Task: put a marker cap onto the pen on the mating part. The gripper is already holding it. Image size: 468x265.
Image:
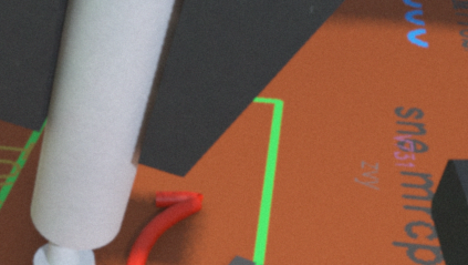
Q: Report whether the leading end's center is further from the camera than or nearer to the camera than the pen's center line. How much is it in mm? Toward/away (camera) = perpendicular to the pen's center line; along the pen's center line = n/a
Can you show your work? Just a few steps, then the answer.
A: Leading end at (76, 215), pen at (61, 223)
Gap along the axis ≈ 2.2 mm
Pushed straight on, it lands at (76, 225)
Its miss has a component of 3.7 px nearer to the camera
Scale that way ≈ 3.59 px/mm
Offset = 3.7 / 3.59 = 1.0 mm
Answer: Nearer, 1.0 mm

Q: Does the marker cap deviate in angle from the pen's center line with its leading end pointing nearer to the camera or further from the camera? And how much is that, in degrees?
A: Further, 11 degrees

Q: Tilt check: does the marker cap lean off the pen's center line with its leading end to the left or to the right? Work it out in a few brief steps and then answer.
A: Leading end at (76, 215)
30 mm back along its center line: (108, 78)
If it were straight, that would be at (66, 56)
The difference has a component of 39.7 px to the right
At about 6.78 px/mm, that's 39.7 / 6.78 = 5.9 mm
Its rear end leans asin(5.9 / 30) = 11° that way, so its leading end points to the left
Answer: Left

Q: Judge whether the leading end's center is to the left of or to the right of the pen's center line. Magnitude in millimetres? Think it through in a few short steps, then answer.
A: Leading end at (76, 215), pen at (61, 223)
Gap along the axis ≈ 2.2 mm
Pushed straight on, it lands at (76, 225)
Its miss has a component of 15.2 px to the right
Scale that way ≈ 5.85 px/mm
Offset = 15.2 / 5.85 = 2.6 mm
Answer: Right, 2.6 mm

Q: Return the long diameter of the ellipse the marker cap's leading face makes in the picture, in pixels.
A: 91 px

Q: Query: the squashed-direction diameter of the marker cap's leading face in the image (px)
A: 67 px

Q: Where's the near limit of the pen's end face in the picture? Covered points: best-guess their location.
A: (61, 229)

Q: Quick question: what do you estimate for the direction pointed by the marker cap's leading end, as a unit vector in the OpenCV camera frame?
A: [-0.19, 0.69, 0.70]

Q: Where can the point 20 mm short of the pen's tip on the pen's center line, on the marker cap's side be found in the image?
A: (53, 123)
